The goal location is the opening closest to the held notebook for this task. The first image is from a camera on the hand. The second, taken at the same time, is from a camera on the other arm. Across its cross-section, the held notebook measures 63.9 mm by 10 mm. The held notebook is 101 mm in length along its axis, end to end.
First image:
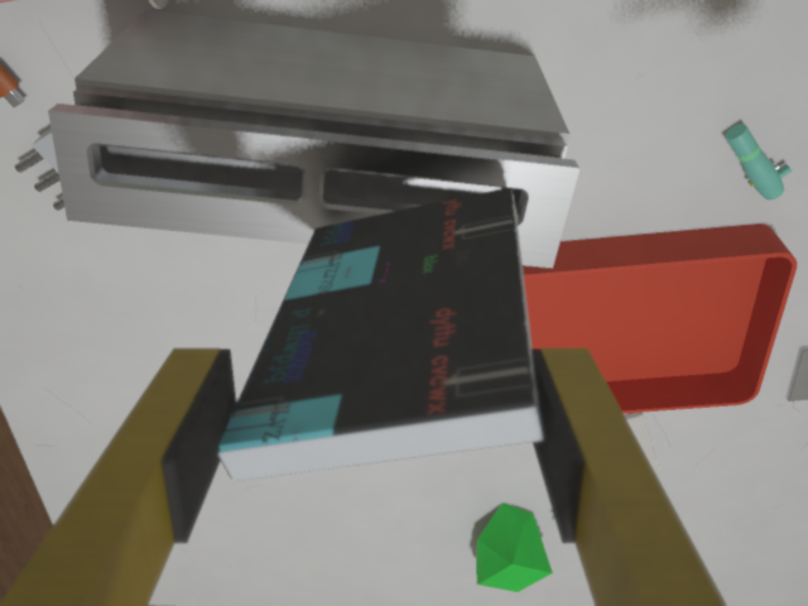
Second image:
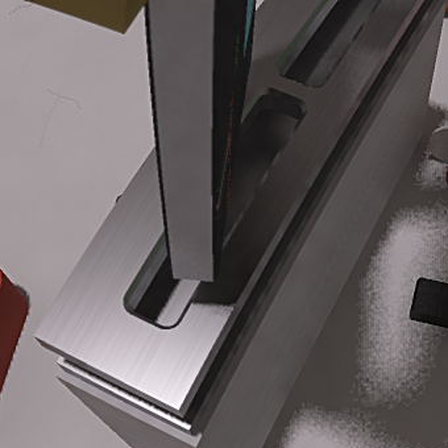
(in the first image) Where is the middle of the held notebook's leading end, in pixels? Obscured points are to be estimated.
x=413, y=221
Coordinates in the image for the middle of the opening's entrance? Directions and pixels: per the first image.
x=424, y=198
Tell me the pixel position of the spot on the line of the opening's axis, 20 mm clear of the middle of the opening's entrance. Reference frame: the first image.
x=426, y=226
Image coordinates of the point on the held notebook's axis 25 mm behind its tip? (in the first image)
x=406, y=258
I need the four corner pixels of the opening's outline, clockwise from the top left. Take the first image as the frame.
x=323, y=170, x=527, y=192, x=519, y=225, x=322, y=204
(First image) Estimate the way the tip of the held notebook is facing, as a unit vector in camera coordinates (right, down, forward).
[0.09, -0.53, 0.84]
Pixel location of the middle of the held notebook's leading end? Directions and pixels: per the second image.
x=213, y=154
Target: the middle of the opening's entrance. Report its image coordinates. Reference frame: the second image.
x=219, y=196
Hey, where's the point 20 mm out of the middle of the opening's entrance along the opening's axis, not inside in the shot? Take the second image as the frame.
x=214, y=148
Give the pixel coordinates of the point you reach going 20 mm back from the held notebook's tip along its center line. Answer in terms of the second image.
x=213, y=92
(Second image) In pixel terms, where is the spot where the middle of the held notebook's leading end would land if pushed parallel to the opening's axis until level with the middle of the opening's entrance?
x=216, y=180
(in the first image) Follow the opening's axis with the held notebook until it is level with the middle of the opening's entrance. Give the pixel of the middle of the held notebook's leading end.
x=412, y=205
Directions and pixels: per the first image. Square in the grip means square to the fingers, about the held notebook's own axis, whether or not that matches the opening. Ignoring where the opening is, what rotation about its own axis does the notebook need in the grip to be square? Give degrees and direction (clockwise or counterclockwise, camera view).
15° clockwise
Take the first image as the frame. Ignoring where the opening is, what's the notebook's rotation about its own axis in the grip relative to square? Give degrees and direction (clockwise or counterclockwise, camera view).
15° counterclockwise
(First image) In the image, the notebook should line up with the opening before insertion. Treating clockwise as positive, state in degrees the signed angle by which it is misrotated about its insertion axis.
-22°
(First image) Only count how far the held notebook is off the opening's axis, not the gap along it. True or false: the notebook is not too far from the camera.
False
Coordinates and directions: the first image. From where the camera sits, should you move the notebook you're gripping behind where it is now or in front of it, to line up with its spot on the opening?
In front
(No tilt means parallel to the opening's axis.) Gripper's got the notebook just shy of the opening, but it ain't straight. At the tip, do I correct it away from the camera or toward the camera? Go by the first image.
Toward
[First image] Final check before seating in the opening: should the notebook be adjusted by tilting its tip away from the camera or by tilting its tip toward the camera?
It should be adjusted by tilting its tip 2° toward the camera.
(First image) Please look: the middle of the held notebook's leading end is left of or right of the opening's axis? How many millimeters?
left, 4 mm
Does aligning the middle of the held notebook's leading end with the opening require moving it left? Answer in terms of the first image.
no
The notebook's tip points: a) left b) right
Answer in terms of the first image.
b
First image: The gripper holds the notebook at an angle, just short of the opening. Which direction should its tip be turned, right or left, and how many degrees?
Left, 6 degrees
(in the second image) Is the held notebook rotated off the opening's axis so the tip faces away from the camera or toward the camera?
toward
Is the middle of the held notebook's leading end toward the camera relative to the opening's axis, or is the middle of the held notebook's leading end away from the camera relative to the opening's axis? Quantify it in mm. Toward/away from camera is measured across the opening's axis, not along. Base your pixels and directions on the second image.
away, 5 mm
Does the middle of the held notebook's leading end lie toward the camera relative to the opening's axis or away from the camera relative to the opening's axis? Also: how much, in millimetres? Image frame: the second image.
away, 5 mm
